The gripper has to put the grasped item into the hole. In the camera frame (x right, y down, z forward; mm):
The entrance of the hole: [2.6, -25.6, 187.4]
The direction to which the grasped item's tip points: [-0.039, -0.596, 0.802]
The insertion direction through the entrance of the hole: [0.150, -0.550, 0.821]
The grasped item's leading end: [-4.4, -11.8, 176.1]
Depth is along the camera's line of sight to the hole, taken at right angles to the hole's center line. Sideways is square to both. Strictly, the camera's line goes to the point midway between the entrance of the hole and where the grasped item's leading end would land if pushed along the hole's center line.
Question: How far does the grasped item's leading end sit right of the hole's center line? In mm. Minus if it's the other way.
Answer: -2.8
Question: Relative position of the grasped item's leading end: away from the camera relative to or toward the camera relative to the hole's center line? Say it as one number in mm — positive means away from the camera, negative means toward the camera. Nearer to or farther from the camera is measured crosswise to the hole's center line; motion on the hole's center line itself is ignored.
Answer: 6.2
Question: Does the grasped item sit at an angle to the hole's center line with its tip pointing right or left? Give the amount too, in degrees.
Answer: left, 11°
